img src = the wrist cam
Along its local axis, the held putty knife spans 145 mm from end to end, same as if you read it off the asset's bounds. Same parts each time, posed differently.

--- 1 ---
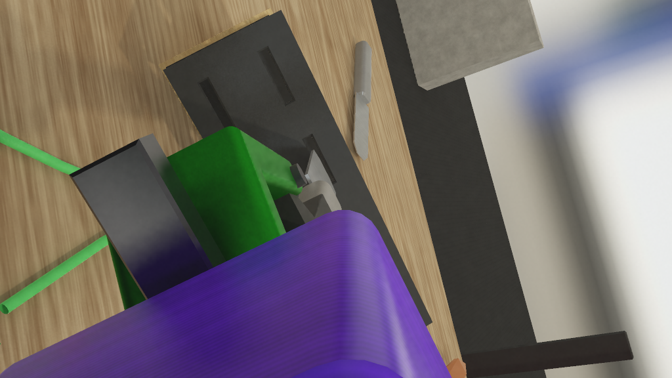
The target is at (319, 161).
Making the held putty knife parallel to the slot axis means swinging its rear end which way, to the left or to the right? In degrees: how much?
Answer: right, 14.9°

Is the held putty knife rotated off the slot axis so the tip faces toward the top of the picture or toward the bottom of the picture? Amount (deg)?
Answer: down, 1.2°
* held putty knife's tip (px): (324, 168)
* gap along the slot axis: 2.3 mm

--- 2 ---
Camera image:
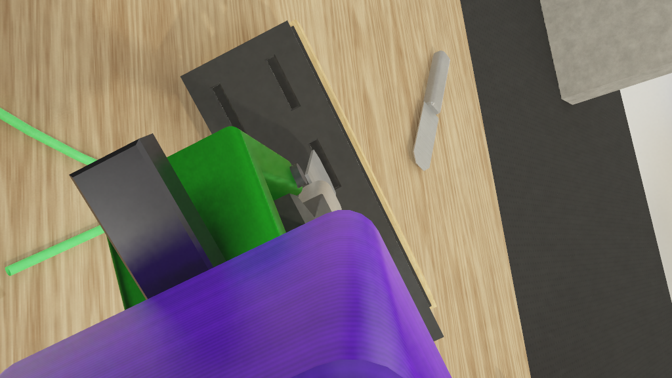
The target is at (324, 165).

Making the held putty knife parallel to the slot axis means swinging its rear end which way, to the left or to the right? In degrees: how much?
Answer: 0.0°

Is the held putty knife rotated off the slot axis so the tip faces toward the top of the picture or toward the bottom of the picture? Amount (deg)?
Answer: 0.0°
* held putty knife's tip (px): (324, 168)

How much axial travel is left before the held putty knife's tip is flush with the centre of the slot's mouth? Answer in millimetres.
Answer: Unclear when looking along the axis: probably 7 to 38 mm. A side view would settle it.

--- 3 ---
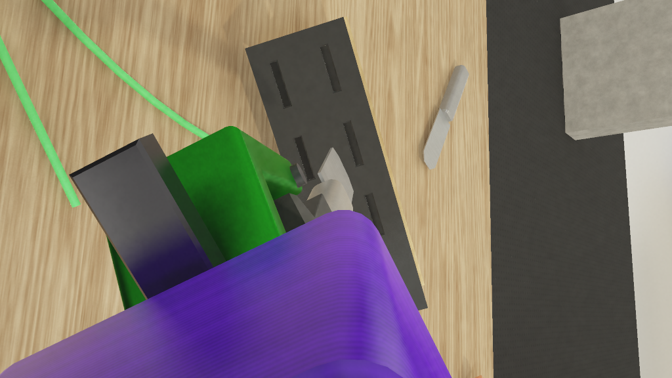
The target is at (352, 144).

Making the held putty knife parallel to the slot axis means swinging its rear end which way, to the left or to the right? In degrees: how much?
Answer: right, 2.7°

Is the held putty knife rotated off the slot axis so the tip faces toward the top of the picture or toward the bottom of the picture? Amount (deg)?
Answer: up, 0.4°
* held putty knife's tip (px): (343, 166)

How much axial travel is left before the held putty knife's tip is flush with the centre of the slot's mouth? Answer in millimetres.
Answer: Unclear when looking along the axis: probably 59 to 95 mm. A side view would settle it.

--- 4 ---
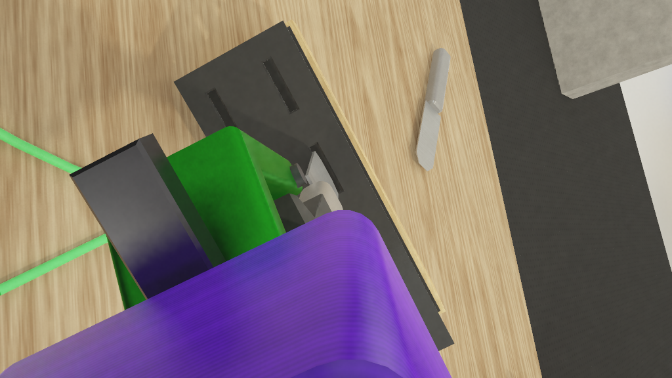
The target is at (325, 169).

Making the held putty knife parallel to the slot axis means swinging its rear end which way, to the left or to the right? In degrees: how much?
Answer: right, 0.6°

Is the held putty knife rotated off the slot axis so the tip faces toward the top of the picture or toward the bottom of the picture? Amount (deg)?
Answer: down, 0.1°
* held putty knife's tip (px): (326, 170)

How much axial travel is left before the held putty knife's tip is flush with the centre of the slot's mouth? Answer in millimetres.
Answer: Unclear when looking along the axis: probably 0 to 26 mm. A side view would settle it.

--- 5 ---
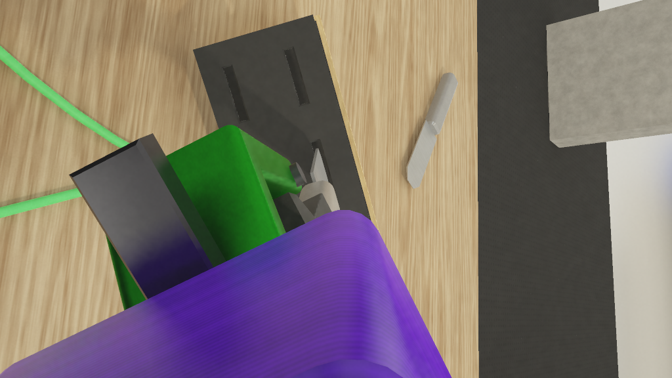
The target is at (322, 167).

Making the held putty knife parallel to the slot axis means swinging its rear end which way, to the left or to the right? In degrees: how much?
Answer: left, 0.1°

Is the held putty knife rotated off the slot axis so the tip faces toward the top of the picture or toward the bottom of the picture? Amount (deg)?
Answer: down, 0.1°
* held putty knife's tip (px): (324, 168)

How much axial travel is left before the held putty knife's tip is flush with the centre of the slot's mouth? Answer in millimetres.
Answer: Unclear when looking along the axis: probably 1 to 30 mm. A side view would settle it.

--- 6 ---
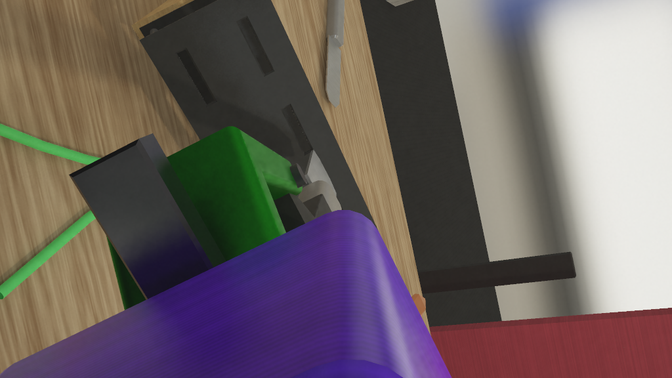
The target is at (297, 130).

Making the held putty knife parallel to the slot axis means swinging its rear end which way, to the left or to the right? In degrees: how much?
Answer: right, 17.9°

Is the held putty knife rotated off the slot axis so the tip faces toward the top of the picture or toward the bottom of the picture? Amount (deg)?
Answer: down, 10.8°
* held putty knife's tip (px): (324, 169)
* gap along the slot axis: 17.3 mm

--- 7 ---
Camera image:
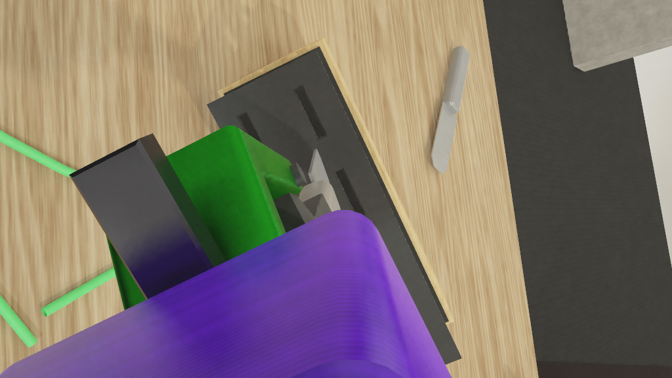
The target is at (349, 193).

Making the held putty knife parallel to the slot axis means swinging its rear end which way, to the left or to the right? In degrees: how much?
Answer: left, 0.5°

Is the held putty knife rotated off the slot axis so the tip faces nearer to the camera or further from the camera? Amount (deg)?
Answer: further, 4.4°
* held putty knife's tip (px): (324, 169)
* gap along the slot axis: 6.9 mm

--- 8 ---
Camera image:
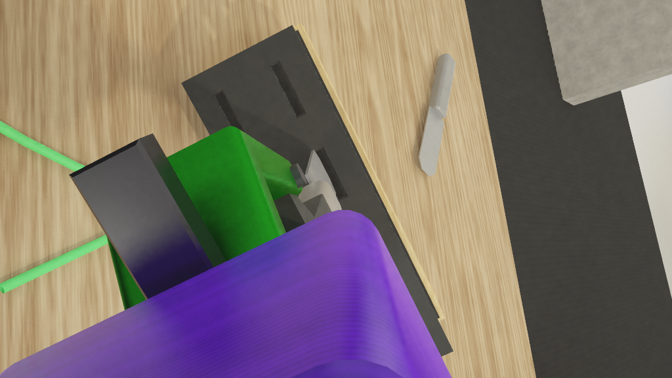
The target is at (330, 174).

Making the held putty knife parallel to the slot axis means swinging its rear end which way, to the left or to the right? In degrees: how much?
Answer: 0.0°

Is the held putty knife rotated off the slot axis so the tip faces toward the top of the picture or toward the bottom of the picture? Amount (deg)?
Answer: 0.0°
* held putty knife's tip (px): (324, 168)

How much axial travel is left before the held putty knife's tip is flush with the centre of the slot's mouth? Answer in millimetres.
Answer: Unclear when looking along the axis: probably 0 to 26 mm. A side view would settle it.
